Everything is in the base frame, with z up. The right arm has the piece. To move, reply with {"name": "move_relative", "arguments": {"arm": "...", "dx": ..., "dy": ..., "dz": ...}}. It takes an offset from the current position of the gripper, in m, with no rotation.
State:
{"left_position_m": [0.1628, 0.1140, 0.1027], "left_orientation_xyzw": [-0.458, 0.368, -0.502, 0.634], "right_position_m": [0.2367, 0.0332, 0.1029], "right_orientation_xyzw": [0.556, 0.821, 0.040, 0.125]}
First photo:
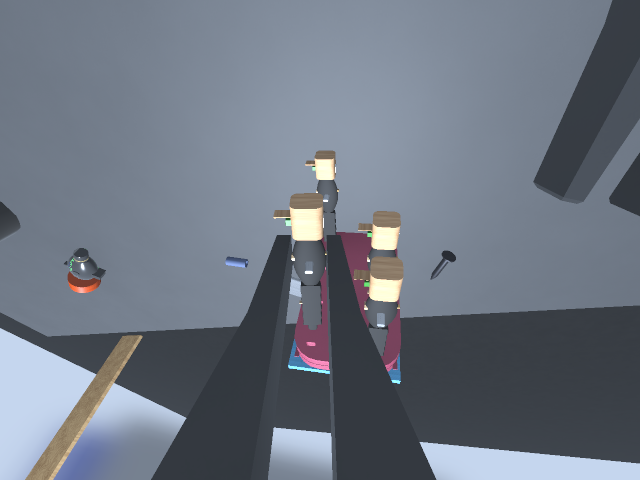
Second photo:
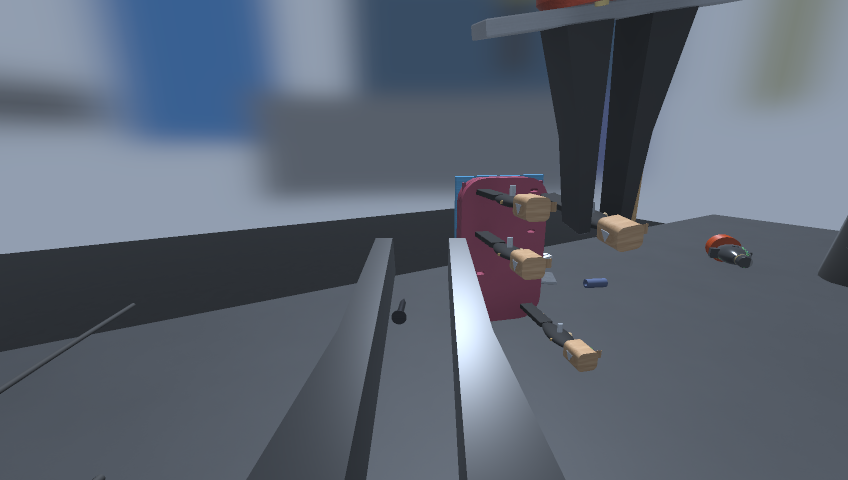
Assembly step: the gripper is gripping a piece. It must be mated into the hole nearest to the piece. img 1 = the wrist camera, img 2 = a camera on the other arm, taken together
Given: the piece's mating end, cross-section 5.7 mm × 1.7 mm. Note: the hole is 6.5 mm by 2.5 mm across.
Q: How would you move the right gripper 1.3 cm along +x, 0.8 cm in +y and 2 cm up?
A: {"name": "move_relative", "arguments": {"arm": "right", "dx": 0.0130, "dy": 0.0080, "dz": 0.0200}}
